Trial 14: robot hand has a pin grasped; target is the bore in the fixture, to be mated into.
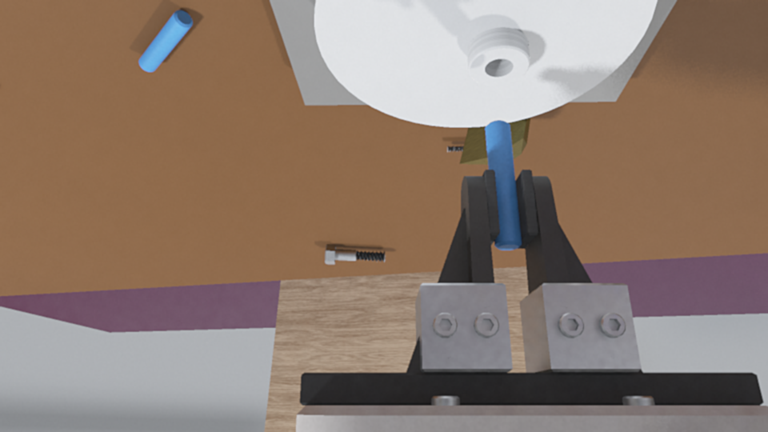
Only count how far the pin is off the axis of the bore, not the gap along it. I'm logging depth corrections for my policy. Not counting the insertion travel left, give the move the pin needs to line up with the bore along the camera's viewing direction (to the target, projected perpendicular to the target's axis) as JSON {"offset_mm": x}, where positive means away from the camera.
{"offset_mm": -6.4}
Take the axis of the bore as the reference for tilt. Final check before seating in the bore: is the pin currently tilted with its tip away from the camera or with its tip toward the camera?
It is tilted with its tip 3° toward the camera.
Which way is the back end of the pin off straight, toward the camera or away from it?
Away from the camera, by 3°.
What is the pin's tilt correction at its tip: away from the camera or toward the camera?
The tip needs 3° away from the camera.
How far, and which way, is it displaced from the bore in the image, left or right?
1.4 mm left
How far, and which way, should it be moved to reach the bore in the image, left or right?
1.4 mm right
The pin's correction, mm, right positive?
1.4 mm
